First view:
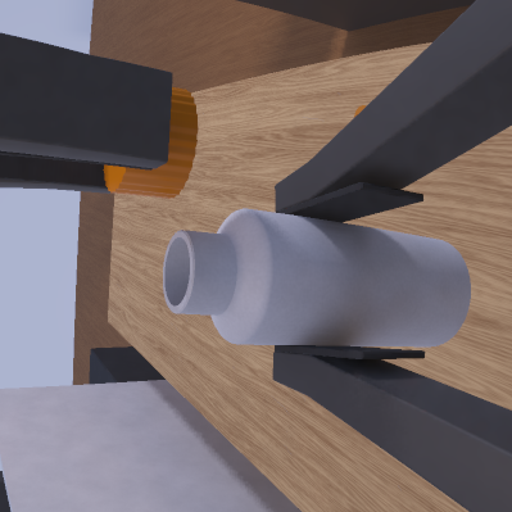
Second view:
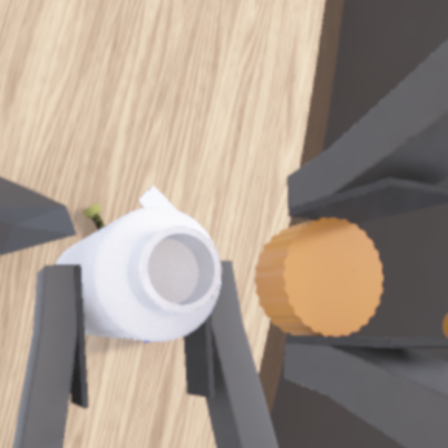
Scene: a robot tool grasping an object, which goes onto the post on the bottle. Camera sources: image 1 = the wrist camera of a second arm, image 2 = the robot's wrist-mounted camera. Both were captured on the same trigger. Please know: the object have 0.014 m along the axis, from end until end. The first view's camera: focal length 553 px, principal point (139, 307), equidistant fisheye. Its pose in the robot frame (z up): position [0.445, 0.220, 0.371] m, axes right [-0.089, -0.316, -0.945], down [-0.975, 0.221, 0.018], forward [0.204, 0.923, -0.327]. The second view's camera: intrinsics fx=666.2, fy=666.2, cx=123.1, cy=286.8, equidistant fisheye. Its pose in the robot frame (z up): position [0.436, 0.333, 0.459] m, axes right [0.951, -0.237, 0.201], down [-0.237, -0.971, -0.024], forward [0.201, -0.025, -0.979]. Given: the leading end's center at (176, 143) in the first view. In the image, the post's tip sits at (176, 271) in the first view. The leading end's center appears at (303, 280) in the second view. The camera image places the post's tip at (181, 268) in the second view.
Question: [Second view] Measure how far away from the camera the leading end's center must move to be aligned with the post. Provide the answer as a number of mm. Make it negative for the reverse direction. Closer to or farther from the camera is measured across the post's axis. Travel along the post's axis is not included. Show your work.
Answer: The second view: leading end at (303, 280), post at (181, 268)
The first view: leading end at (176, 143), post at (176, 271)
Let g be the gap along the axis, d the offset away from the second view's camera, and s the offset downward in the second view
s ≈ 6.7 mm
In the second view it looks 26.6 mm out along the axis: 0.35 g + 0.93 d - 0.06 s = 26.6
In the first view it looks 2.0 mm out along the axis: 0.93 g + 0.08 d - 0.35 s = 2.0
Solving: g = 2.2 mm, d = 28.2 mm
Final answer: -28.2
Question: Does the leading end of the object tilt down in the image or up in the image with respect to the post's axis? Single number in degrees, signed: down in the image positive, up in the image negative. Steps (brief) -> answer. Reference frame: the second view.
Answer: Leading end at (303, 280)
10 mm back along its center line: (326, 277)
If it were straight, that would be at (326, 278)
The difference has a component of 0.3 px up in the image
At about 4.68 px/mm, that's 0.3 / 4.68 = 0.1 mm
Its rear end leans asin(0.1 / 10) = 1° that way, so its leading end points down in the image
Final answer: 1
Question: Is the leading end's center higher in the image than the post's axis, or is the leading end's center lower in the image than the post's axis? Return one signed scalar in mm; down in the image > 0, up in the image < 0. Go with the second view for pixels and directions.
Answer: 6.7
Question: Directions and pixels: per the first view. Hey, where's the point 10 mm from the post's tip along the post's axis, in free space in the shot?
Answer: (133, 268)
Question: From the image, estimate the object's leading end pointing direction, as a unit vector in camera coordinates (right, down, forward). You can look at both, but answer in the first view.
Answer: [0.95, 0.04, 0.30]
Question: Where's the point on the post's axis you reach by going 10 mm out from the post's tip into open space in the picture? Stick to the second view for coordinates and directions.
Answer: (199, 265)
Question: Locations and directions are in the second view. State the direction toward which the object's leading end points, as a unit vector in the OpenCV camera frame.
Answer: [-0.25, 0.05, 0.97]
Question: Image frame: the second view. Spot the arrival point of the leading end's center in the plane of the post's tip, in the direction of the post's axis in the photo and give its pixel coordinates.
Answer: (298, 281)
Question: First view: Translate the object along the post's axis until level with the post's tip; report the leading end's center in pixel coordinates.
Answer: (185, 145)
